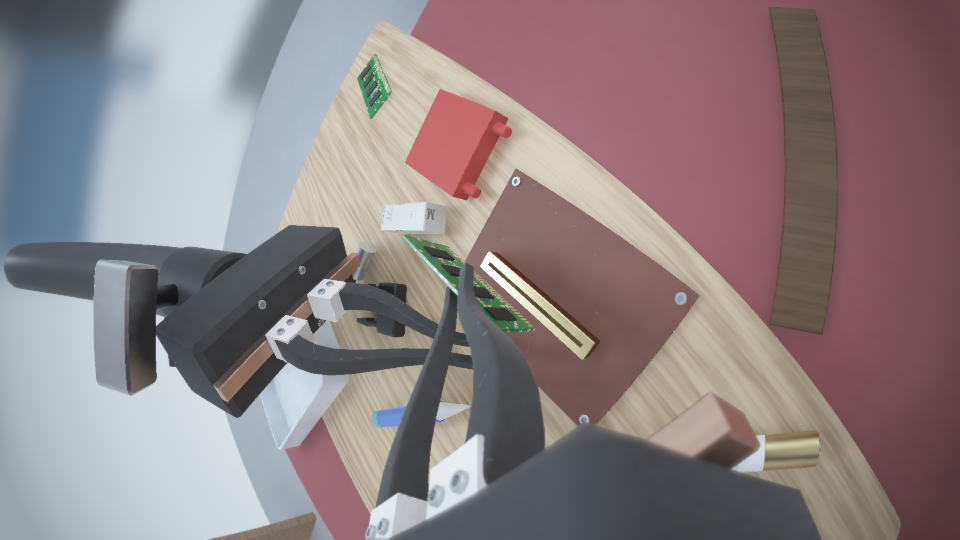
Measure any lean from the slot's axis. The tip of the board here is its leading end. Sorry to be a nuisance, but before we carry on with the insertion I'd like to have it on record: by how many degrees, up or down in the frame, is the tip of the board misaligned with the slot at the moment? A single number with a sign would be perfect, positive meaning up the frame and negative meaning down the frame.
-5°
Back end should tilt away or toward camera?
away
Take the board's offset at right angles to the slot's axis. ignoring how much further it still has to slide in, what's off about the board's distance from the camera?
it's too far
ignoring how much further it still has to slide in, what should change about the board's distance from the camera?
make it closer
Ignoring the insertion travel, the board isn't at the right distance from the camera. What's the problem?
It's too far from the camera.
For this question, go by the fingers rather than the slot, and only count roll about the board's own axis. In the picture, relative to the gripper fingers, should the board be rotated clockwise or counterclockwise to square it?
It should be rotated clockwise.
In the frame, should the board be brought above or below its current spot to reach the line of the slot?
Below
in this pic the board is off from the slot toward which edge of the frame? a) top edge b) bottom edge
a
